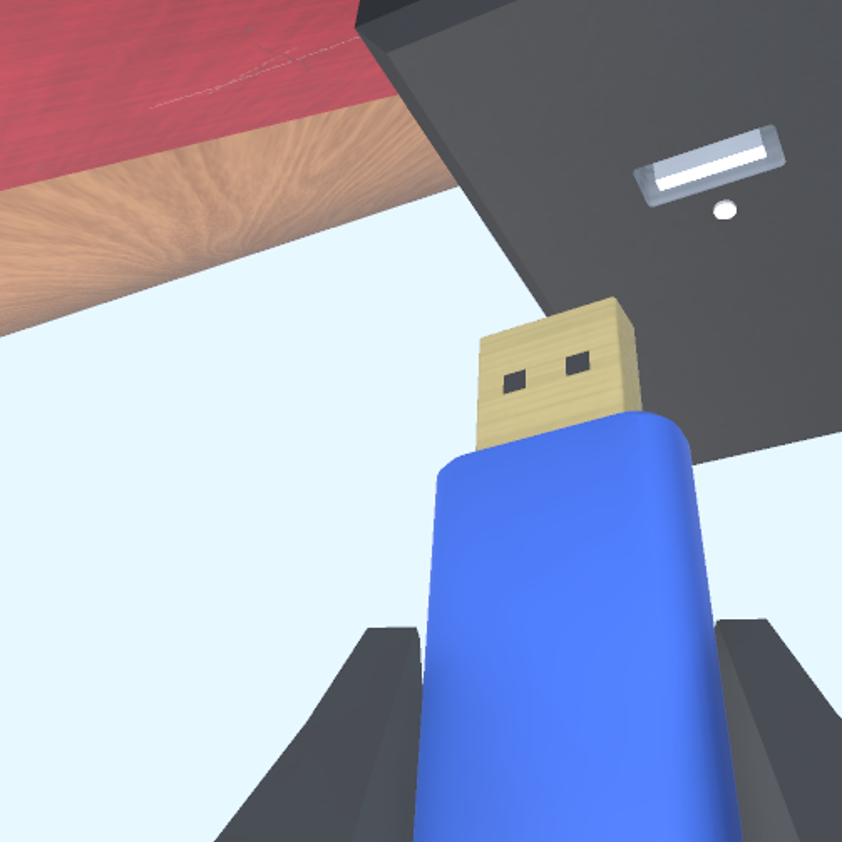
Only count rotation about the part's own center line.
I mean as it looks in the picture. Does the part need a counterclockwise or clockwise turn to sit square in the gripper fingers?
Clockwise
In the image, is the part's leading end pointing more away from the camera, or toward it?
Away
